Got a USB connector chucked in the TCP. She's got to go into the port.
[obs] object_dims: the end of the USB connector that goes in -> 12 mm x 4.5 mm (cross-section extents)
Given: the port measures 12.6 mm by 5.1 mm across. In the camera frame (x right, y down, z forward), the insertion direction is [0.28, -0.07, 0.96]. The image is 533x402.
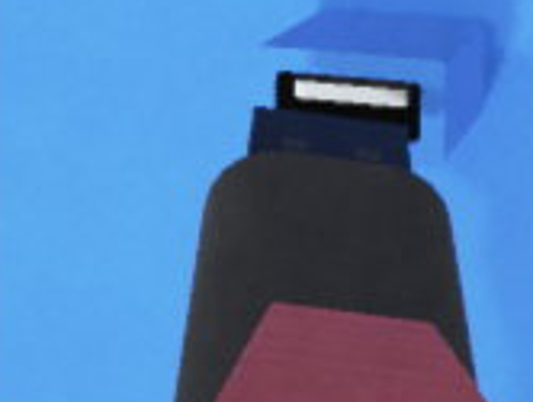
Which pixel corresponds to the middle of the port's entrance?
x=346, y=106
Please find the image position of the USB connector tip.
x=326, y=140
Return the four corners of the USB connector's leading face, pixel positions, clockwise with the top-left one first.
x=253, y=103, x=407, y=124, x=398, y=176, x=245, y=156
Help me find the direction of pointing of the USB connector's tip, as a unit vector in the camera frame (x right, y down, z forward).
[0.00, -0.29, 0.96]
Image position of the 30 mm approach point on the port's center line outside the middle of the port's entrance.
x=221, y=213
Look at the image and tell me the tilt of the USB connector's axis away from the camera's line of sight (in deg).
27.3
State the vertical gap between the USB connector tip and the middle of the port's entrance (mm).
8.8
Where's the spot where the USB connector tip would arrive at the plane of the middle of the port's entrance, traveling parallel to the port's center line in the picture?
x=356, y=114
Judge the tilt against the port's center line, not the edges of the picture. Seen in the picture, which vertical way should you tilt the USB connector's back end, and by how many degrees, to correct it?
Up, 12.5°
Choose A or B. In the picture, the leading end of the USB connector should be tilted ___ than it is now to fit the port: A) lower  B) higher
A
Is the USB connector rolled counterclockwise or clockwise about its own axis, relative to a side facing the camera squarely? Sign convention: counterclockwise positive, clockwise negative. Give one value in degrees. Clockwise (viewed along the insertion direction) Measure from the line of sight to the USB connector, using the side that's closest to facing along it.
-8.8
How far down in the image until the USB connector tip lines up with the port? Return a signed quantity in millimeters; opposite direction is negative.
-0.6
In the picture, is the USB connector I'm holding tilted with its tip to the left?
Yes
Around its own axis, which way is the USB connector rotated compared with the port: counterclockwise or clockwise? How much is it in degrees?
9.1° clockwise
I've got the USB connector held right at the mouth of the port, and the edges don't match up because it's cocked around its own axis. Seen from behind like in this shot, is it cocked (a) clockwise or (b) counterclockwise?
a
